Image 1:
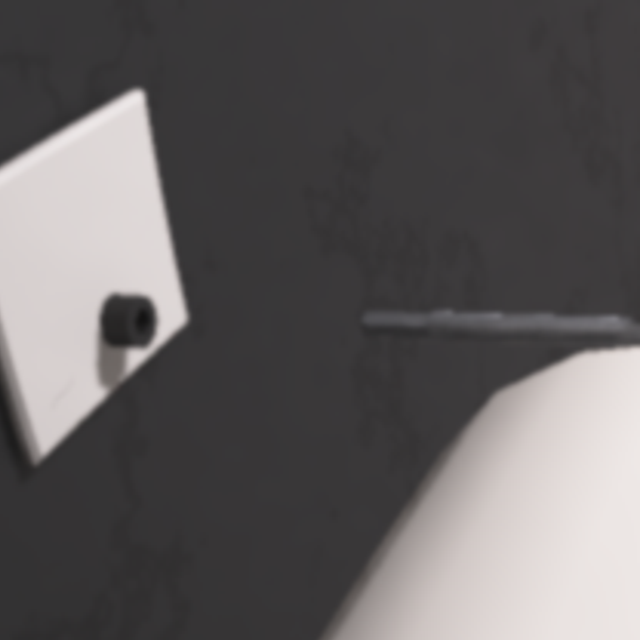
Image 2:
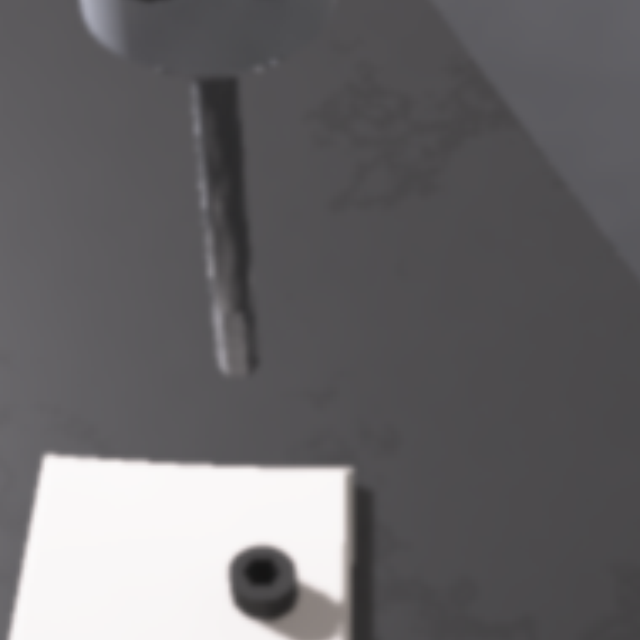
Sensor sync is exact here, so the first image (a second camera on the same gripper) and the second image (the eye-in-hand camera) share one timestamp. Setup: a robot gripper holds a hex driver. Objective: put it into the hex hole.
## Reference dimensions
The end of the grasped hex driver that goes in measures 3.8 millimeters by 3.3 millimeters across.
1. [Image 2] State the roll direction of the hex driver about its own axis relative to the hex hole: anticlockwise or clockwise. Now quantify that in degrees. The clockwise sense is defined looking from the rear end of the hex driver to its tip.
Can't tell exactly from this view: probably between 9 degrees clockwise and 19 degrees anticlockwise. A closer look or another angle would help.
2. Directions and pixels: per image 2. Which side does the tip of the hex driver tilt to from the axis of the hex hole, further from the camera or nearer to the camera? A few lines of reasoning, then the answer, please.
Tip at (239, 365)
30 mm back along its center line: (219, 140)
If it were straight, that would be at (219, 149)
The difference has a component of 9.2 px further from the camera
At about 8.27 px/mm, that's 9.2 / 8.27 = 1.1 mm
Its rear end leans asin(1.1 / 30) = 2° that way, so its tip points nearer to the camera
So: nearer
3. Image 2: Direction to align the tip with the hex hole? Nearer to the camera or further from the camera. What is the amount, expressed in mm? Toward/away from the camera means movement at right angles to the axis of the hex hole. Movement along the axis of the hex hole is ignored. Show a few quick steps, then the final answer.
Image 2: tip at (239, 365), hex hole at (262, 571)
Image 1: tip at (366, 324), hex hole at (143, 322)
Let g be the gap along the axis, d the offset away from image 2's camera, and s the offset to the right in image 2
s ≈ -0.1 mm
In image 2 it looks 20.5 mm out along the axis: 0.49 g + 0.87 d = 20.5
In image 1 it looks 30.8 mm out along the axis: 0.81 g + 0.48 d + 0.35 s = 30.8
Solving: g = 36.2 mm, d = 3.2 mm
So: 3.2 mm nearer
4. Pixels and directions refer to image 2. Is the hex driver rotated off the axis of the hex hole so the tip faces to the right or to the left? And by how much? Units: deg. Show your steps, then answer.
Tip at (239, 365)
30 mm back along its center line: (219, 140)
If it were straight, that would be at (219, 149)
The difference has a component of 1.7 px to the right
At about 12.21 px/mm, that's 1.7 / 12.21 = 0.1 mm
Its rear end leans asin(0.1 / 30) = 0° that way
So: 0 degrees
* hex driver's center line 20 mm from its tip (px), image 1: (502, 329)
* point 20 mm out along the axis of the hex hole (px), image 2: (252, 481)
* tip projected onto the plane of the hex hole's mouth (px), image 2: (258, 549)
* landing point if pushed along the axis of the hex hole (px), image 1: (153, 309)
